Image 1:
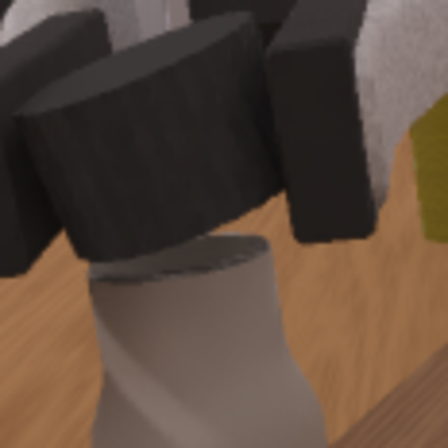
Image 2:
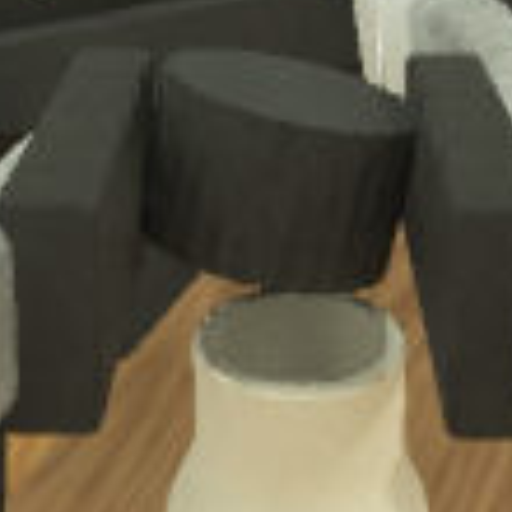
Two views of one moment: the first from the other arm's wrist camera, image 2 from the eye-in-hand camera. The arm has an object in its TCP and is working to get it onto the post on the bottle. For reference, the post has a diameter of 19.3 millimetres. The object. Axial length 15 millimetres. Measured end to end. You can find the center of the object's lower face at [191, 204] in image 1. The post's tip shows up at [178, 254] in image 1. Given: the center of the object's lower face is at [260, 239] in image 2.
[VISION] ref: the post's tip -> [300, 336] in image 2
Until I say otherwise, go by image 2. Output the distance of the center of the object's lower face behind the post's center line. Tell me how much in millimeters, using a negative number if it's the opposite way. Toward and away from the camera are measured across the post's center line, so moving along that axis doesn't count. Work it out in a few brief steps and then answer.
Image 2: leading end at [260, 239], post at [300, 336]
Image 1: leading end at [191, 204], post at [178, 254]
Let g be the gap along the axis, d the offset away from image 2's camera, and s the offset to the right in image 2
s ≈ -3.7 mm
In image 2 it looks 8.8 mm out along the axis: 0.86 g + 0.52 d + 0.01 s = 8.8
In image 1 it looks 4.5 mm out along the axis: 0.98 g - 0.2 d + 0.05 s = 4.5
Solving: g = 6.2 mm, d = 6.8 mm
Answer: 6.8
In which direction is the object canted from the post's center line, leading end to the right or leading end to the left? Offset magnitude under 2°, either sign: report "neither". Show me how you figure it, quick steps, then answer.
Leading end at [260, 239]
10 mm back along its center line: [283, 139]
If it were straight, that would be at [260, 141]
The difference has a component of 22.9 px to the right
At about 10.93 px/mm, that's 22.9 / 10.93 = 2.1 mm
Its back end leans asin(2.1 / 10) = 12° that way, so its leading end points to the left
Answer: Left
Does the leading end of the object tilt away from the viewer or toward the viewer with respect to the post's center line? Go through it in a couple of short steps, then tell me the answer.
If it were straight, the object would be seen about 62° from end-on
It's seen about 70° from end-on
Its back end leans 70 - 62 = 8° away from the viewer, so its leading end points toward the viewer
Answer: Toward
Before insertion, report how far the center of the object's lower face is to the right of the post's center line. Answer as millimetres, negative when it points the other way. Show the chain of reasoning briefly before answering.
Leading end at [260, 239], post at [300, 336]
Gap along the axis ≈ 6.2 mm
Pushed straight on, it lands at [260, 297]
Its miss has a component of 40.4 px to the left
Scale that way ≈ 10.8 px/mm
Offset = 40.4 / 10.8 = 3.7 mm
Answer: -3.7
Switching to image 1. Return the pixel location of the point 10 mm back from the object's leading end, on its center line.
[151, 109]
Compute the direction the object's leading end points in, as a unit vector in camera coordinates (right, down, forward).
[0.37, 0.89, 0.28]
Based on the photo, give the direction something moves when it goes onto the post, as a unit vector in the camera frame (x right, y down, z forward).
[0.15, 0.97, 0.20]
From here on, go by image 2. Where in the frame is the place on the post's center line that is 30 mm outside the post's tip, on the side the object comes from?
[304, 23]
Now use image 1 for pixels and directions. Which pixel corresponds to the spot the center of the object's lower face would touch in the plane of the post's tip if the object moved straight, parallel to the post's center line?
[200, 266]
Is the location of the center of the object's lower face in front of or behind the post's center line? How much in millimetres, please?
In front, 7.5 mm
